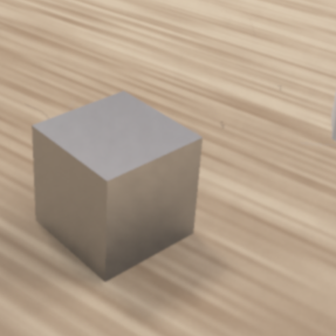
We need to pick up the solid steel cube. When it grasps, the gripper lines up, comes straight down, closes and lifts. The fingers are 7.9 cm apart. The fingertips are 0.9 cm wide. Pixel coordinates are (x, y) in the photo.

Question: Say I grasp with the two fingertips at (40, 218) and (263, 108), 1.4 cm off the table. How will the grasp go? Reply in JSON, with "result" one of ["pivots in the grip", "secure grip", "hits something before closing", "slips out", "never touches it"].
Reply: {"result": "secure grip"}
